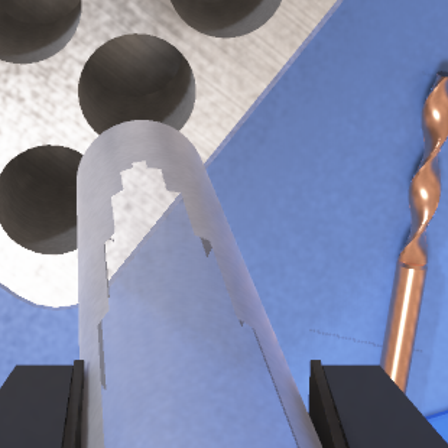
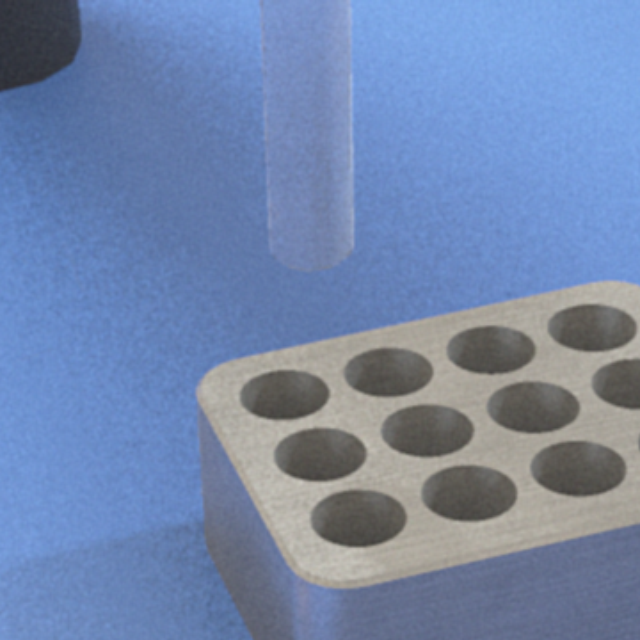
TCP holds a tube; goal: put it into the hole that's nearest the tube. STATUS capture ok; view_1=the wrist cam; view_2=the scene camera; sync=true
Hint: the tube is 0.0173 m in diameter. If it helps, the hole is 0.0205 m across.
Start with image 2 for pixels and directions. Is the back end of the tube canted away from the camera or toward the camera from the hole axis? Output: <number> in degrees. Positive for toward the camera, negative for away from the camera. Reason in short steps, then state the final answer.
If it were straight, the tube would be seen about 59° from end-on
It's seen about 57° from end-on
Its back end leans 59 - 57 = 2° toward the camera, so its leading end points away from the camera
=> 2
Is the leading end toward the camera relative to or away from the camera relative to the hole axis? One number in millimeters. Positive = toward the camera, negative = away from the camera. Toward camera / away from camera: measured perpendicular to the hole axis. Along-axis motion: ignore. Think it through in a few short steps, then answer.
Image 2: leading end at (311, 249), hole at (320, 454)
Image 1: leading end at (140, 181), hole at (137, 92)
Let g be the gap along the axis, d the offset away from image 2's camera, and s the offset to the right in image 2
s ≈ -0.7 mm
In image 2 it looks 42.2 mm out along the axis: 0.81 g + 0.58 d = 42.2
In image 1 it looks -0.3 mm across the axis (right is positive): -0.86 d - 0.51 s = -0.3
Solving: g = 51.6 mm, d = 0.8 mm
=> -0.8
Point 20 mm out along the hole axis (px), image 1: (138, 119)
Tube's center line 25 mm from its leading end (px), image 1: (152, 238)
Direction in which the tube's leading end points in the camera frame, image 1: [-0.06, -0.24, 0.97]
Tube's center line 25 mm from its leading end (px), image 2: (308, 143)
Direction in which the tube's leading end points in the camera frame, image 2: [0.09, 0.74, 0.67]
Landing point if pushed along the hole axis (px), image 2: (317, 452)
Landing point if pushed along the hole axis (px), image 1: (135, 97)
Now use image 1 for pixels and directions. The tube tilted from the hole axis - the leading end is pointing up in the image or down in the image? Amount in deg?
1 deg down
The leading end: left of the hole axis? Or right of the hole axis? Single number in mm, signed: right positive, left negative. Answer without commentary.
-0.2
